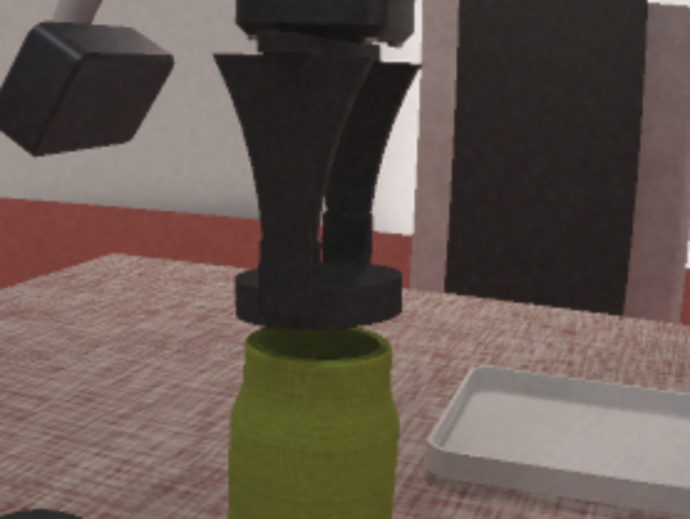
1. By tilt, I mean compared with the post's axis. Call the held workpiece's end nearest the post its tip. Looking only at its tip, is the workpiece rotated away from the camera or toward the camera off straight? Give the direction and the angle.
Toward the camera, 3°

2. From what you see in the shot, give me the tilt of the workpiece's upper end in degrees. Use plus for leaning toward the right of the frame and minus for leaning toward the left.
-4°

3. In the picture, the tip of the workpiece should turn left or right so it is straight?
left

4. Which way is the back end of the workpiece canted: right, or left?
It's canted left.
